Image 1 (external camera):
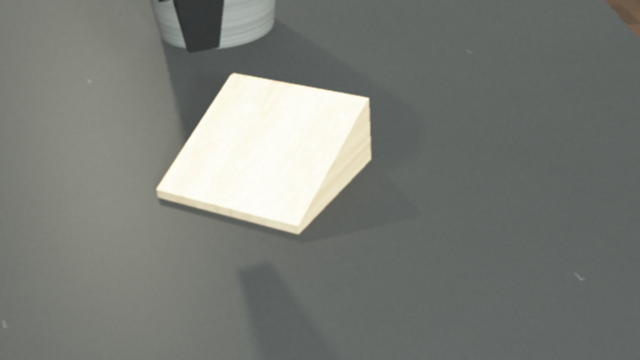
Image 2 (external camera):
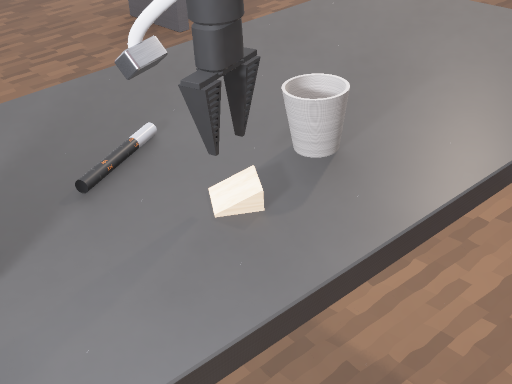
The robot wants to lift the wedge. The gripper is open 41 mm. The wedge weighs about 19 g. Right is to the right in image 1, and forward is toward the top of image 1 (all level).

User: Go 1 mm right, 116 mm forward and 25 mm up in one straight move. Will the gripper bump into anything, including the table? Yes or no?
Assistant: Yes
